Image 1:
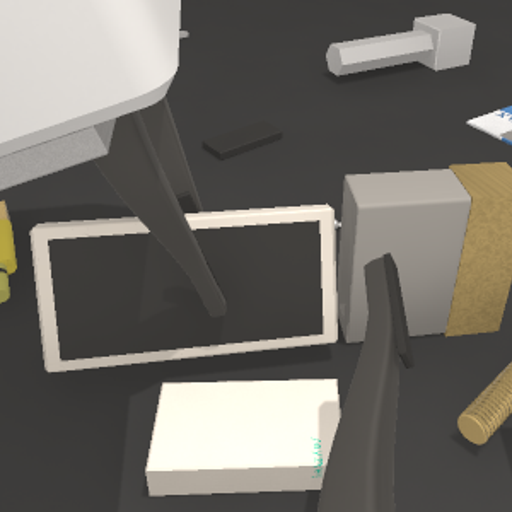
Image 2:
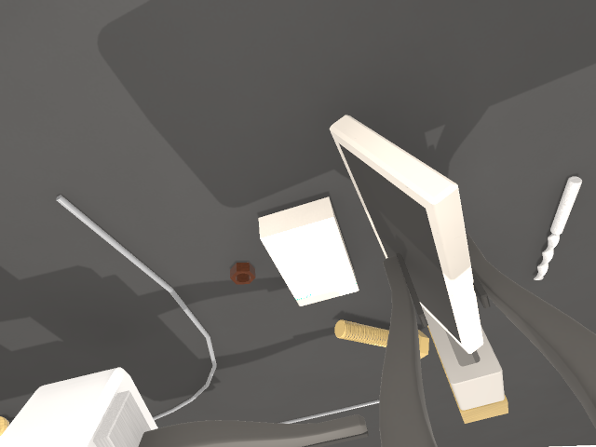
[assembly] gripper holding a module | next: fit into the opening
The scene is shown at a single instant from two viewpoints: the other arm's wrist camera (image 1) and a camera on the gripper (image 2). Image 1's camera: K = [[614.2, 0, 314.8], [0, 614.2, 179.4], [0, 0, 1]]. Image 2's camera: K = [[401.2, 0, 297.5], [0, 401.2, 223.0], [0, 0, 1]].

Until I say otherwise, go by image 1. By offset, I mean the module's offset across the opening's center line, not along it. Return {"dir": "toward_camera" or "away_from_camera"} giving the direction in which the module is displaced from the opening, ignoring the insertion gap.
{"dir": "toward_camera"}

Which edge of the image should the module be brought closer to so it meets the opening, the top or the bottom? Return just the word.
top

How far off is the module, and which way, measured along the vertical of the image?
3.5 mm toward the bottom

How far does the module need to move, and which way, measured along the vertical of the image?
3.5 mm toward the top
